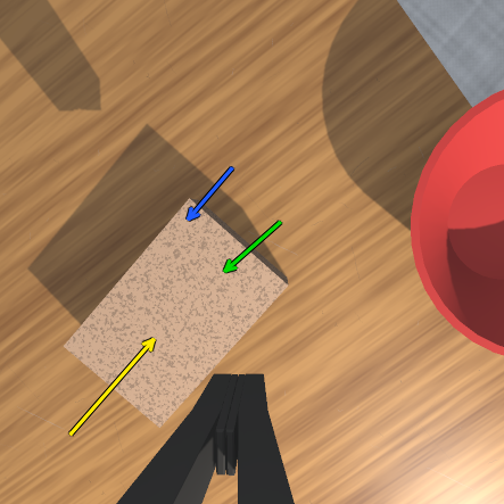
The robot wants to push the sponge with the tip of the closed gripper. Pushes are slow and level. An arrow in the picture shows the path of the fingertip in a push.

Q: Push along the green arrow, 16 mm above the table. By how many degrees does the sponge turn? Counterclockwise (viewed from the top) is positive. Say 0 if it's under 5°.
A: 0
